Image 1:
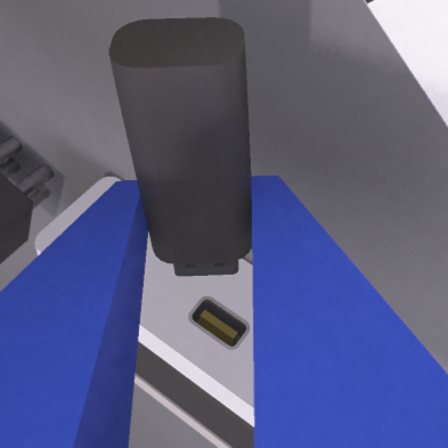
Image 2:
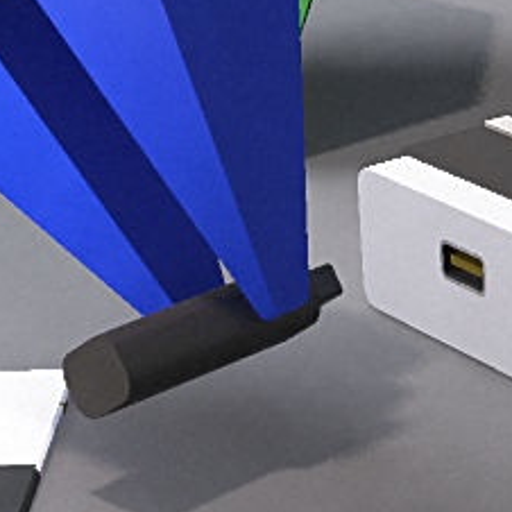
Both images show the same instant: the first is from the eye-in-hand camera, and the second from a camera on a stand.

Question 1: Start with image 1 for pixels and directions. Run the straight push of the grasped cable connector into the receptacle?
No. Tilt the grasped cable connector's rear end 8° right and 4° closer to the camera, pivoting on its tip. Turn it 34° clockwise, as seen from its rear end. Shift the grasped cable connector 3.7 mm right and 3.4 mm farther from the camera. Then slide it straight in.
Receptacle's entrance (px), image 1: (219, 322)
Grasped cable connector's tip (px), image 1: (207, 263)
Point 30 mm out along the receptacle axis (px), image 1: (232, 242)
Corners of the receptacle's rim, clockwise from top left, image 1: (205, 297), (248, 326), (233, 348), (189, 317)
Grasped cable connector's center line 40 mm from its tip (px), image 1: (181, 70)
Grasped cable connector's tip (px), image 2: (319, 287)
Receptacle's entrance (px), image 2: (462, 267)
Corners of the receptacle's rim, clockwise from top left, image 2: (442, 241), (482, 260), (484, 293), (443, 274)
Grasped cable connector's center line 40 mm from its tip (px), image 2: (118, 368)
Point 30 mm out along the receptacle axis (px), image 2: (307, 316)
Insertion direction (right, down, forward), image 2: [0.81, -0.34, 0.48]
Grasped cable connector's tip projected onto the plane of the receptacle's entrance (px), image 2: (467, 242)
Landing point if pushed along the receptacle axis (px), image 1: (198, 336)
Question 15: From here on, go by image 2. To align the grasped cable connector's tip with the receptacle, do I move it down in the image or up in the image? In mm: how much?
Down, 3.6 mm
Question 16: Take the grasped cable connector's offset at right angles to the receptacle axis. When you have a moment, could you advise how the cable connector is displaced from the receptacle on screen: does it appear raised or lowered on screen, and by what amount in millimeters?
Raised, 3.6 mm
